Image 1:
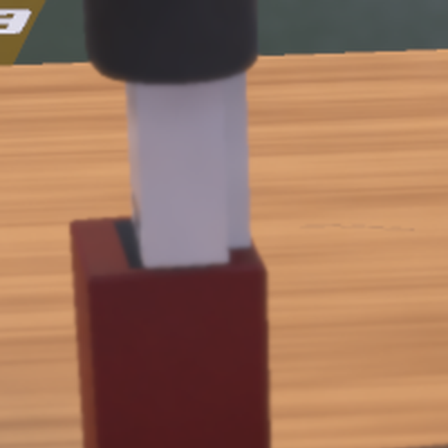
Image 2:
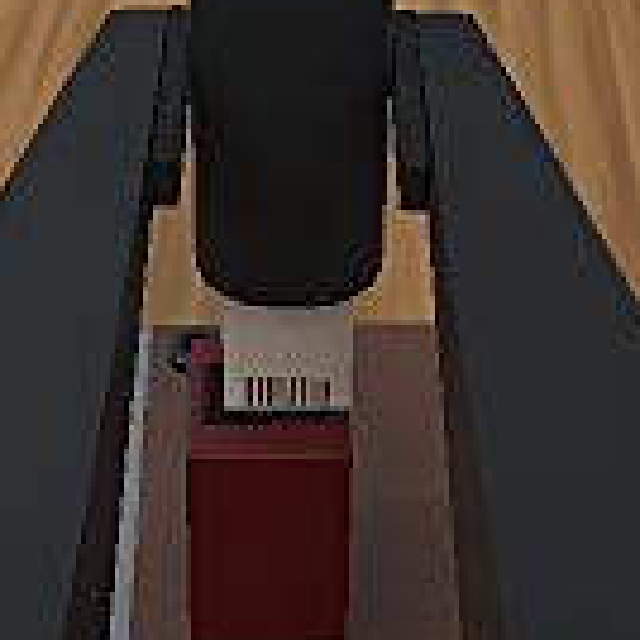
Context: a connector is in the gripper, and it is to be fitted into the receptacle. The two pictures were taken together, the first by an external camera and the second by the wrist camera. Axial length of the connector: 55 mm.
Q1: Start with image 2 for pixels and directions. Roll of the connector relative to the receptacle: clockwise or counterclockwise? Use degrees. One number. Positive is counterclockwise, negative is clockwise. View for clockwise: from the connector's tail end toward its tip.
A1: -1.9
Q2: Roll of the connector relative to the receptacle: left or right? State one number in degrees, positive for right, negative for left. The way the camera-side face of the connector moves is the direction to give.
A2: -1.9
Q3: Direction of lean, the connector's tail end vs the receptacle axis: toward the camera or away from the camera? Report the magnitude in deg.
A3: 0.0 degrees
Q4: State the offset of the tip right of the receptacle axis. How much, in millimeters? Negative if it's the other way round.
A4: 2
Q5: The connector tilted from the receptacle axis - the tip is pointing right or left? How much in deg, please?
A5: 0.0 degrees
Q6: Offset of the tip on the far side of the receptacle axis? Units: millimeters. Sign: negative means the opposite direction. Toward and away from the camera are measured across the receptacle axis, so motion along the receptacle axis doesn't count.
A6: 1
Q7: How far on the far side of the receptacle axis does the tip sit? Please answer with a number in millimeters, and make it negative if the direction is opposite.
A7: 1
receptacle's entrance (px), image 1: (165, 241)
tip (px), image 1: (179, 243)
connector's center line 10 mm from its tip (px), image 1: (174, 121)
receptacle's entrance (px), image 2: (268, 392)
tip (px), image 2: (287, 382)
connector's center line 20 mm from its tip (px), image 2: (289, 213)
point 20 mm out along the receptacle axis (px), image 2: (268, 224)
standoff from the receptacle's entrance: 0 mm
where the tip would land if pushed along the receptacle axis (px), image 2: (287, 385)
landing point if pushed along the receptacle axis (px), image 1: (179, 247)
